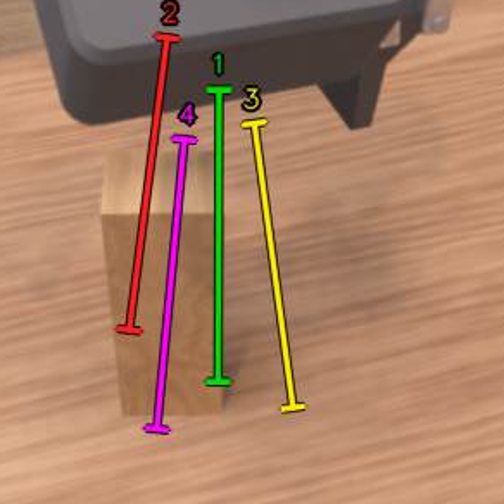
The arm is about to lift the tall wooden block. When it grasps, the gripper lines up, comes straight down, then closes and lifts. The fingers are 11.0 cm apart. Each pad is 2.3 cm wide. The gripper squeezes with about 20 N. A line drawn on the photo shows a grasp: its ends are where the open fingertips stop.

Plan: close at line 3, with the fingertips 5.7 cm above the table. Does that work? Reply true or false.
false
